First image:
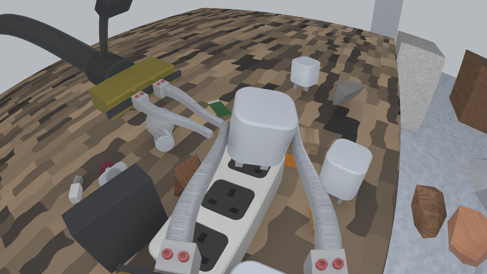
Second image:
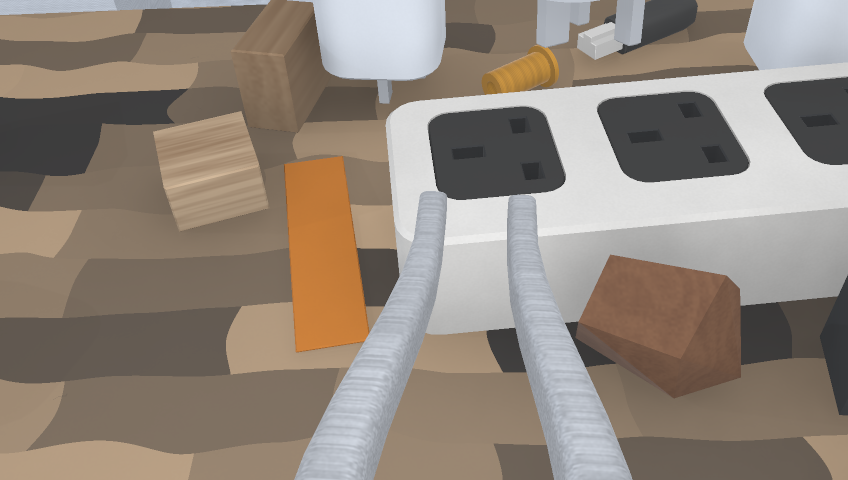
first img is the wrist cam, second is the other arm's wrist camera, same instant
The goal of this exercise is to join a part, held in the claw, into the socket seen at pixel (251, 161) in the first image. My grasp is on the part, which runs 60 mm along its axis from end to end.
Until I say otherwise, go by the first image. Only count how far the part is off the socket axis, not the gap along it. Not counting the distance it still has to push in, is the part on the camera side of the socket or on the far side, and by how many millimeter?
On the camera side, 25.5 mm.
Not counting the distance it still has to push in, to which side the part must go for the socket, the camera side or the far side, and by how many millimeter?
To the far side, 25.5 mm.
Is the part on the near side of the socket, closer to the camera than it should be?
Yes
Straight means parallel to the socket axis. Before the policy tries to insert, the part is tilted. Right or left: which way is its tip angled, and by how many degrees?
Left, 10.2 degrees
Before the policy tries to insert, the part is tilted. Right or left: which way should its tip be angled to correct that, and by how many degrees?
Right, 10.2 degrees
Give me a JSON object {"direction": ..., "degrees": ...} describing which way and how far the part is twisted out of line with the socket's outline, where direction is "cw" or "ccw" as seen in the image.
{"direction": "ccw", "degrees": 24.7}
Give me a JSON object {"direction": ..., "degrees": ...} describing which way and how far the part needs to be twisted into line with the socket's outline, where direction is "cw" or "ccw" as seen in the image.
{"direction": "cw", "degrees": 24.7}
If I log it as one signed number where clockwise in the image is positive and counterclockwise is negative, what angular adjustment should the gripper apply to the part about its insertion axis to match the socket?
24.7°
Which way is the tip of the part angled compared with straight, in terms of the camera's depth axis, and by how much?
Away from the camera, 5.8°
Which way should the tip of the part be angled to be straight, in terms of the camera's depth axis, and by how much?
Toward the camera, 5.8°
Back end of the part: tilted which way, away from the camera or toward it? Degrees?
Toward the camera, 5.8°
